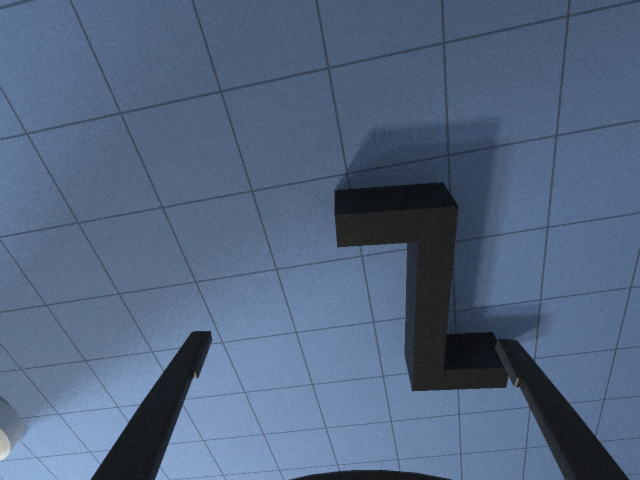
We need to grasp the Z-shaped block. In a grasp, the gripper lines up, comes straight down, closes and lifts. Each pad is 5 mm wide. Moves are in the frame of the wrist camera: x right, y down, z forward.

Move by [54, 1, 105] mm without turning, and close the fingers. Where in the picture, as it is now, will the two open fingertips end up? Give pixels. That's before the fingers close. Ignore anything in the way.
[343, 295] and [506, 299]

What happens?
It's held firmly, and lifts cleanly.
